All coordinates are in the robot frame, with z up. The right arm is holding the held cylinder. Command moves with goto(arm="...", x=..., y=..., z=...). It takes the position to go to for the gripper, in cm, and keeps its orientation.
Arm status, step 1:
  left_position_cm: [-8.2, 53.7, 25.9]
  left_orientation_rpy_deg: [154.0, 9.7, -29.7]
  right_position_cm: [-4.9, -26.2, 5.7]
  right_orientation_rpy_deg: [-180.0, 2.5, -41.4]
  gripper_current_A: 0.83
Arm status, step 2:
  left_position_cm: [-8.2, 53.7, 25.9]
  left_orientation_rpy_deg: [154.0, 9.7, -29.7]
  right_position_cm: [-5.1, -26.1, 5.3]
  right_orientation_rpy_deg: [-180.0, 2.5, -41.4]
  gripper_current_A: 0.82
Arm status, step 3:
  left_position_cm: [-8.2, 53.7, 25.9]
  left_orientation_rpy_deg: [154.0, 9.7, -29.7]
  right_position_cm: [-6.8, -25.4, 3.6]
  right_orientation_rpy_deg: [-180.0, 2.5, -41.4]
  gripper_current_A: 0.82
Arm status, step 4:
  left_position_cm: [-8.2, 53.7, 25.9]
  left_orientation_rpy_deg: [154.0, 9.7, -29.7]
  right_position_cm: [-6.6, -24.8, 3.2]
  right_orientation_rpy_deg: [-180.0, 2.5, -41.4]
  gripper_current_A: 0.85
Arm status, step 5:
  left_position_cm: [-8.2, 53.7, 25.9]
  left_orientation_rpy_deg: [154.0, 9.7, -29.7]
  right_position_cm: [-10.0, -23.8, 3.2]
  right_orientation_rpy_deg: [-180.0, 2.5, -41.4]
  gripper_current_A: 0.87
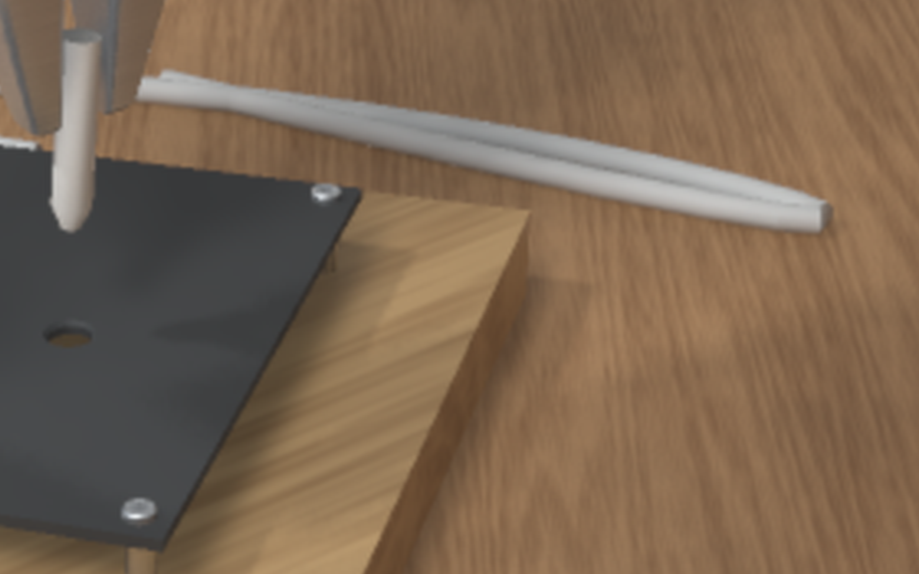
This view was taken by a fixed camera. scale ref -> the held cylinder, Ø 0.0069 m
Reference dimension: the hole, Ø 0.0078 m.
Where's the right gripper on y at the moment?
-23.8 cm
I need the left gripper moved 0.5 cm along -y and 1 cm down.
goto(arm="left", x=-8.2, y=53.2, z=24.9)
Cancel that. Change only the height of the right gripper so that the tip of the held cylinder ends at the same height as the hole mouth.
goto(arm="right", x=-10.0, y=-23.8, z=1.0)
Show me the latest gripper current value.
0.87 A
